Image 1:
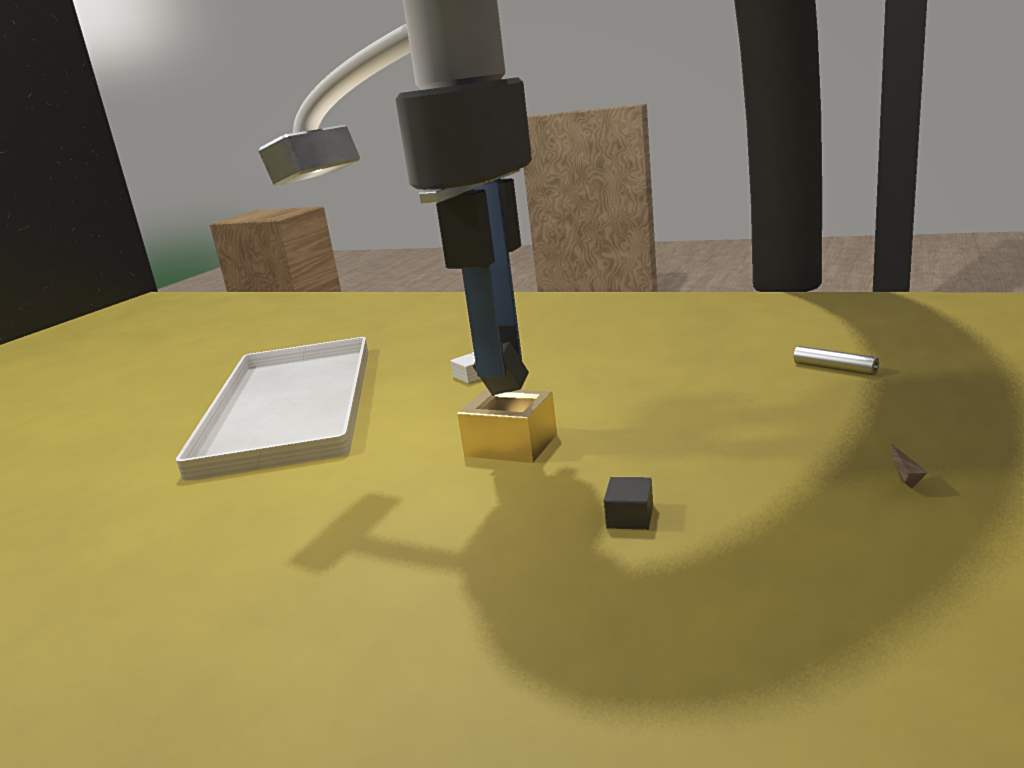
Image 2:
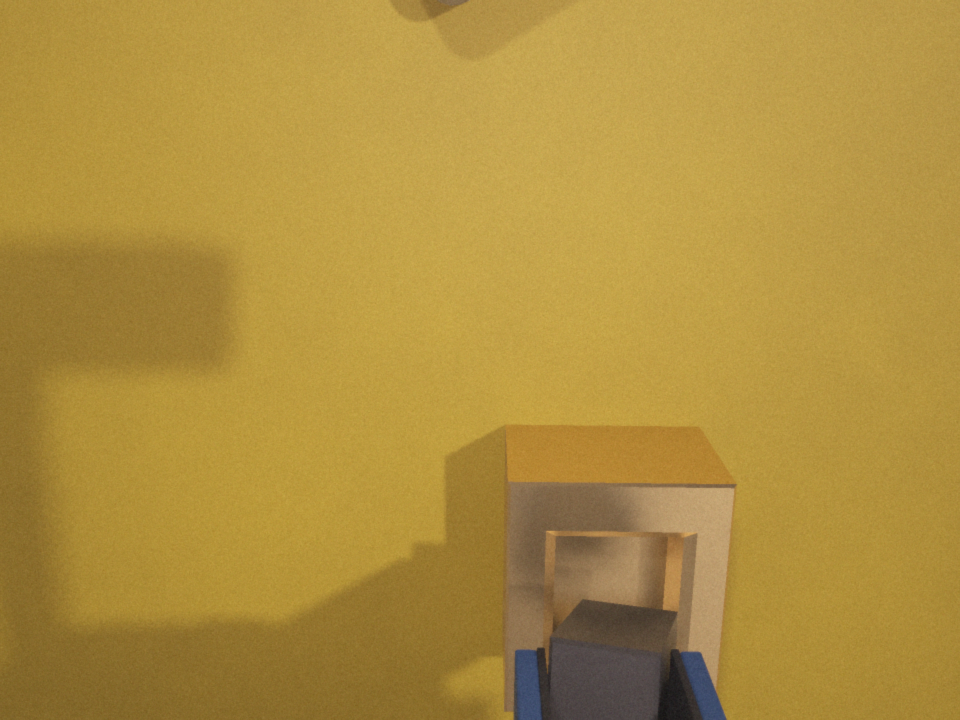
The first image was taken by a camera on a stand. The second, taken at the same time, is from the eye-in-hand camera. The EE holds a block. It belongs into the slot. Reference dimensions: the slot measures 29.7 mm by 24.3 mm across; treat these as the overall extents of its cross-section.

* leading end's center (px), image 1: (511, 384)
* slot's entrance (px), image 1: (507, 401)
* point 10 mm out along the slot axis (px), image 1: (505, 387)
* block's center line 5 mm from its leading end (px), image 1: (507, 379)
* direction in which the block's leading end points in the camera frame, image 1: [0.48, 0.74, 0.46]
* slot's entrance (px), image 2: (617, 611)
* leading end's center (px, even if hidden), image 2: (626, 666)
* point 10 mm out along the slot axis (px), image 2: (624, 641)
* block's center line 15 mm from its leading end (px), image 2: (612, 694)
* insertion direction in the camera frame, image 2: [0.01, -0.28, 0.96]
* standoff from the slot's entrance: 11.9 mm
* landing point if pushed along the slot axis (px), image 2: (617, 629)
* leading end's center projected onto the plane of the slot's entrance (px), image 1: (513, 401)
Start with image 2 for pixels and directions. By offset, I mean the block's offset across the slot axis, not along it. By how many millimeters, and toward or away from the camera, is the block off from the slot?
3.9 mm away from the camera.
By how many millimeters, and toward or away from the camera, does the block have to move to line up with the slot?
3.9 mm toward the camera.
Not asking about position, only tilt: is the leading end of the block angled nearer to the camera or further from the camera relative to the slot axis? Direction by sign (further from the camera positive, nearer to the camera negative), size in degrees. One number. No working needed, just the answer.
20.7
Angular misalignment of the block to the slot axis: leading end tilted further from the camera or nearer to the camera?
further
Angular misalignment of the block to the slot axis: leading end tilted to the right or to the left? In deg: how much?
12.6° right
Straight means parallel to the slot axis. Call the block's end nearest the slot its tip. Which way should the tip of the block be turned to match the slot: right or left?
Left
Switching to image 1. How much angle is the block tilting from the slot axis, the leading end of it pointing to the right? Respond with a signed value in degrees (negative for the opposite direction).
22.5
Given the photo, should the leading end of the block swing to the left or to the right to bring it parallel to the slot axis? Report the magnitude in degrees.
22.5° left
